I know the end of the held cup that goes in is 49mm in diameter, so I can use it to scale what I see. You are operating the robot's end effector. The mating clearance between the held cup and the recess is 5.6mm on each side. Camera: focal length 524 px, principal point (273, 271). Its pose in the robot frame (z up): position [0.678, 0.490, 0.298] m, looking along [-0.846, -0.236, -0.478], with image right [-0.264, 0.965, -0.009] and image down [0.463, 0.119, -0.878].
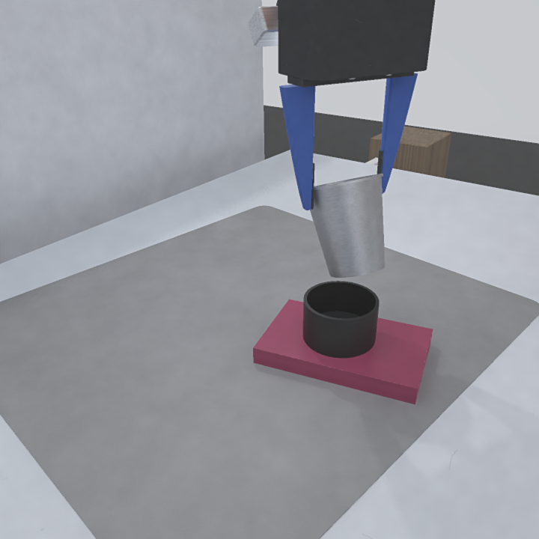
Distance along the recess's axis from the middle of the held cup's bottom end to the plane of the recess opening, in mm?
20.1 mm

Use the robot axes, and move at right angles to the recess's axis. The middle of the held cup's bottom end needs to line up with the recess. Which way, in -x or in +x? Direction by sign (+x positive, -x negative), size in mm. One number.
19.3

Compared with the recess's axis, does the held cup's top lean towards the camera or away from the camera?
Away

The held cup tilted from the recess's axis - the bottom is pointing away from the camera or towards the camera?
Towards

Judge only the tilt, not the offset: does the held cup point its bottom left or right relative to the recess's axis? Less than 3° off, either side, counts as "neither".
Right

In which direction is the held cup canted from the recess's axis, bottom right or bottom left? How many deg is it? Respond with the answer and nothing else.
Right, 13.5°

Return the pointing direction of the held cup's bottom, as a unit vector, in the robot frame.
[0.26, 0.26, -0.93]

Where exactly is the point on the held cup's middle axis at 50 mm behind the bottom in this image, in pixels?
(347, 215)

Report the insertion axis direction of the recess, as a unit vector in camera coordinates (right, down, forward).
[0.01, 0.88, 0.48]

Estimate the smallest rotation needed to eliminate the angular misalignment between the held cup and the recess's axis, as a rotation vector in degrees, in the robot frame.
[-15, 15, 0]

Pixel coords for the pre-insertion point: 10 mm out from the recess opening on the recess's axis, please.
(341, 289)

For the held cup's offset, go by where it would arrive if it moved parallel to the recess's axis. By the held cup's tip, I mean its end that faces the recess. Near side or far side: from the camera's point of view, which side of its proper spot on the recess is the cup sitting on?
Far side

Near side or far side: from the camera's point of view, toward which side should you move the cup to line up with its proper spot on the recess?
Near side

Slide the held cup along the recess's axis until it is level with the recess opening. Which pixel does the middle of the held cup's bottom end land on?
(355, 290)

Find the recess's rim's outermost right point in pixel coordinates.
(375, 302)

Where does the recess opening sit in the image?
(341, 299)

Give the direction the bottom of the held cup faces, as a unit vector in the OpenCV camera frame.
[0.19, 0.97, 0.17]

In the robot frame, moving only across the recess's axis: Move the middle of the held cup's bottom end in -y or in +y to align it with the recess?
-y

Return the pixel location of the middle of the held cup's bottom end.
(357, 270)
